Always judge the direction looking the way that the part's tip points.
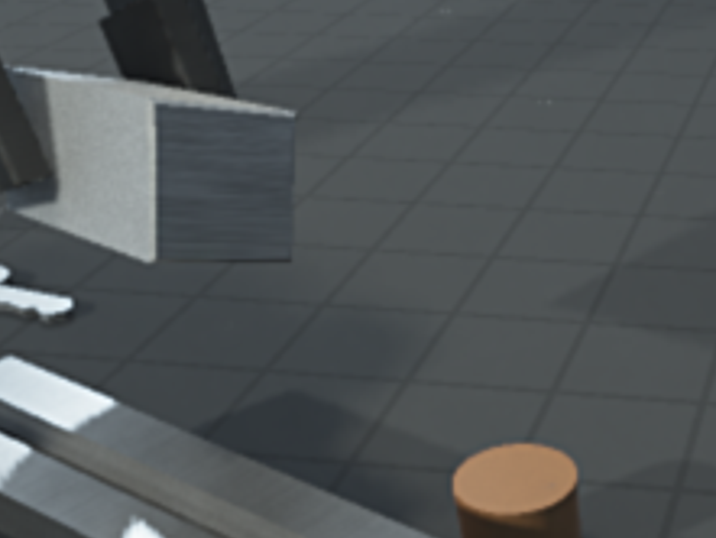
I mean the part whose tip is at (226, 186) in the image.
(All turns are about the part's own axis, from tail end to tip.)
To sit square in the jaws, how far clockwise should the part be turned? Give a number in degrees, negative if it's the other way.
+18.4
